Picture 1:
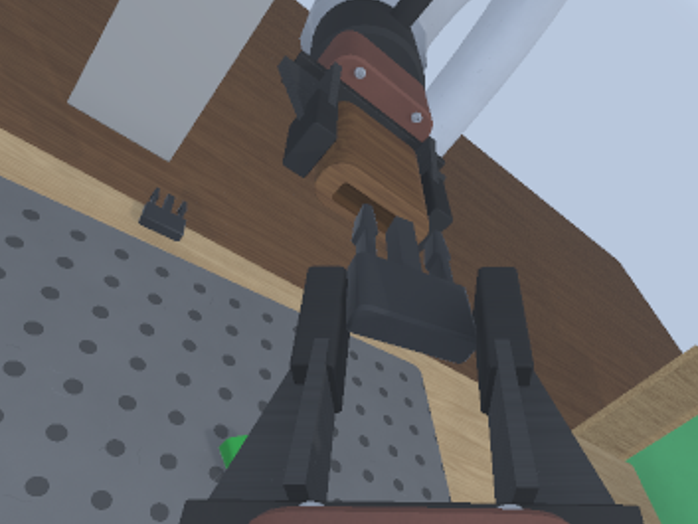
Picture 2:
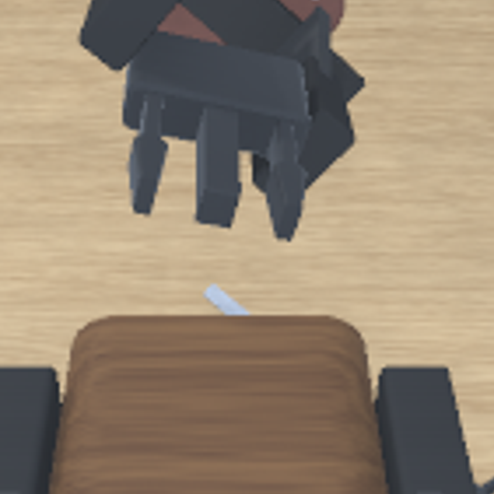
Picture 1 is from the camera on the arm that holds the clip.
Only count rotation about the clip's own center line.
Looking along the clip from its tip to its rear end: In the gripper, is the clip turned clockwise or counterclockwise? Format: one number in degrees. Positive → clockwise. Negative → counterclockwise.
-28

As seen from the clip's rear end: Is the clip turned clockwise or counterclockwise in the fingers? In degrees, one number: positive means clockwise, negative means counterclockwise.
28

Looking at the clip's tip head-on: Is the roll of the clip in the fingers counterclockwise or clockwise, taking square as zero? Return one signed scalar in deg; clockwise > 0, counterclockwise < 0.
-28

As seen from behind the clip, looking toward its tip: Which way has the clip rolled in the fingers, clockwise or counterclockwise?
clockwise
